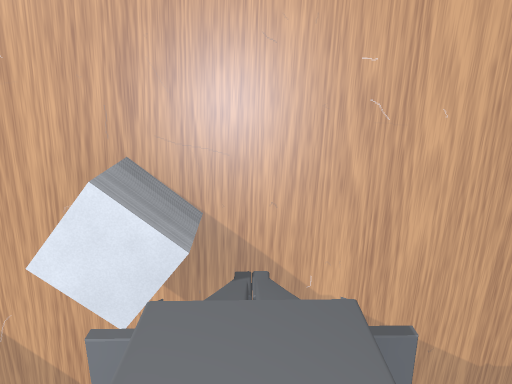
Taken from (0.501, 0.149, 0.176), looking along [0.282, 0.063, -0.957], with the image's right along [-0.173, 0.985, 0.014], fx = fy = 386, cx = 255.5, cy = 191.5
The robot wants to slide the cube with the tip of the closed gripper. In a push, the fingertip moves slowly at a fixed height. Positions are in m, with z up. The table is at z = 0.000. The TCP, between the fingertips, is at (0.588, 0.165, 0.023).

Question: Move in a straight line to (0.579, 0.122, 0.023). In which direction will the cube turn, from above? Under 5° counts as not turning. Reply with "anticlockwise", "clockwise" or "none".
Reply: none

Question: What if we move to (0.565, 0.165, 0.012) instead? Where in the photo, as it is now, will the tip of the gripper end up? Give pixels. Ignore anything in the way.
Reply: (260, 226)
